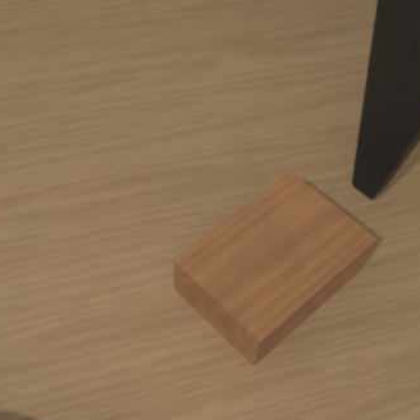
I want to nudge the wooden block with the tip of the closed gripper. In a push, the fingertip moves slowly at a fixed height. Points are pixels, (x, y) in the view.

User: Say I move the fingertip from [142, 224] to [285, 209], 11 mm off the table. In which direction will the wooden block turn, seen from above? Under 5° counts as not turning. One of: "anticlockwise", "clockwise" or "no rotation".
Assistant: clockwise
